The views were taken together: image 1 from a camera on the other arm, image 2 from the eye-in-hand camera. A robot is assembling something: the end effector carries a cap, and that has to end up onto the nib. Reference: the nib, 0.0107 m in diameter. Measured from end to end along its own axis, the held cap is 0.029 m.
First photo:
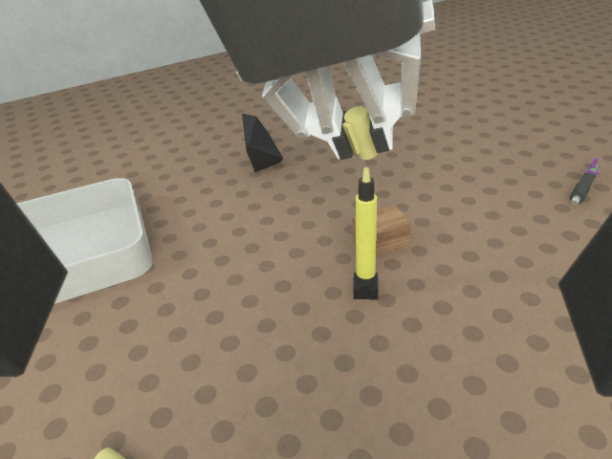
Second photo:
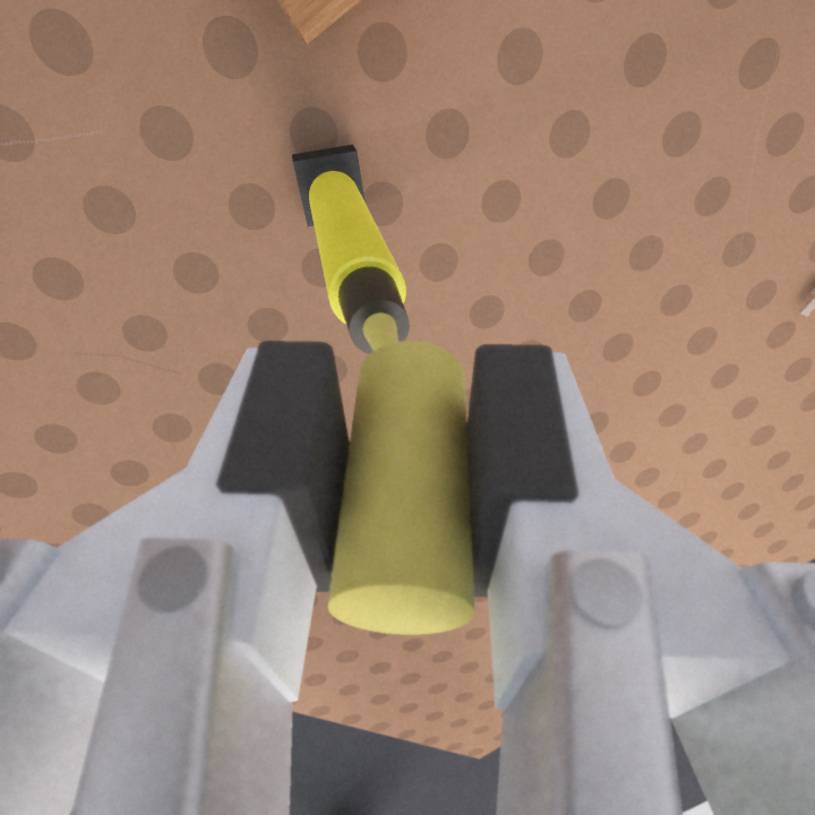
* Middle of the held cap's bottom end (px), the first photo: [369, 152]
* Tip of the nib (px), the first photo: [366, 168]
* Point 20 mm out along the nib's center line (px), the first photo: [366, 139]
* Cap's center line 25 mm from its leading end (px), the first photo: [357, 120]
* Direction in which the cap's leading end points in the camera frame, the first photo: [0.35, 0.61, 0.71]
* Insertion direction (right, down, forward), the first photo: [0.07, 0.80, 0.60]
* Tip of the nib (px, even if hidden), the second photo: [389, 355]
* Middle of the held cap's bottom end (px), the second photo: [412, 377]
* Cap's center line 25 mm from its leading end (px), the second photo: [403, 566]
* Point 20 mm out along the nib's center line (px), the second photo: [419, 441]
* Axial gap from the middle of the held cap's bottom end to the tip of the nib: 10.2 mm
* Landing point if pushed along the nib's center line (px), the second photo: [397, 340]
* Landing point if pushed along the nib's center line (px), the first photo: [368, 166]
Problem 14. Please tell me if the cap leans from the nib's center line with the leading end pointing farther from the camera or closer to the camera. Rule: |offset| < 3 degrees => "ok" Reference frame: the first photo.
Farther
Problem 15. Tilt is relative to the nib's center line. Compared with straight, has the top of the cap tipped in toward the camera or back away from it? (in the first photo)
It has tipped 14 degrees in toward the camera.
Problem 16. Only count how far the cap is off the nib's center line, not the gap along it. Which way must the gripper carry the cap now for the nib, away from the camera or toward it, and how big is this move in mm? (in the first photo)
Toward the camera, 2.2 mm.
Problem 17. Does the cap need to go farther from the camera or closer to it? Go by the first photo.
Closer to the camera, by 2.2 mm.
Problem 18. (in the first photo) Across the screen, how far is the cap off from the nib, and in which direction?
1.5 mm to the right
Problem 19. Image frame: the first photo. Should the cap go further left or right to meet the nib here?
left
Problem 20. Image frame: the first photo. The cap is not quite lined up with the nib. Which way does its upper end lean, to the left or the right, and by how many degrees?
To the left, 15°
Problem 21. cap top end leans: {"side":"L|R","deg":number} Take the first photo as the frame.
{"side":"L","deg":15}
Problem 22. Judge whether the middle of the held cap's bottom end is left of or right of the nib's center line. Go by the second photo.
Right
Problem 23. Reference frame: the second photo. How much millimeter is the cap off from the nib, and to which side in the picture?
1.9 mm to the right
